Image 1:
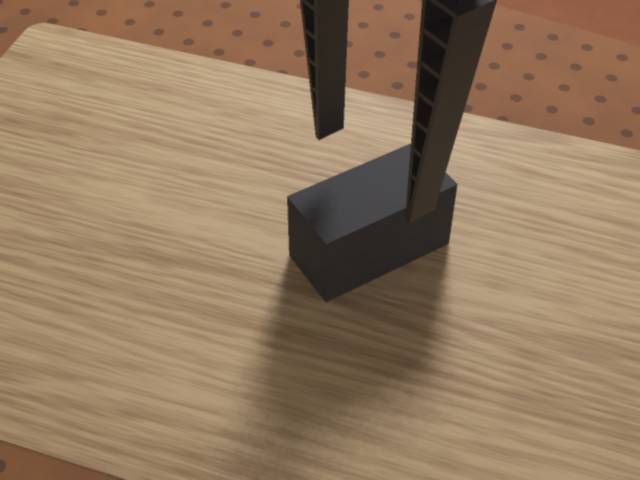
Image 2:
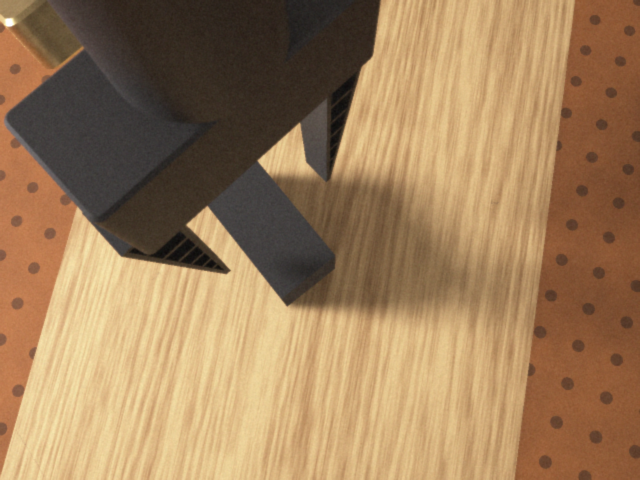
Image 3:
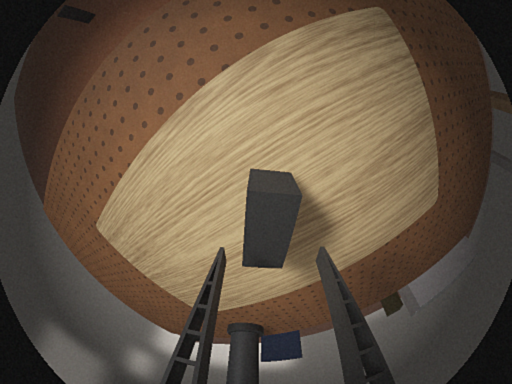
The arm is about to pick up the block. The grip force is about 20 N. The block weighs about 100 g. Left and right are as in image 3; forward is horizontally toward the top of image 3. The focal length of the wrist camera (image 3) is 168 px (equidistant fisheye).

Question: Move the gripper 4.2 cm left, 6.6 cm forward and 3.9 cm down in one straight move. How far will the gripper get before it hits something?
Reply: About 3.5 cm
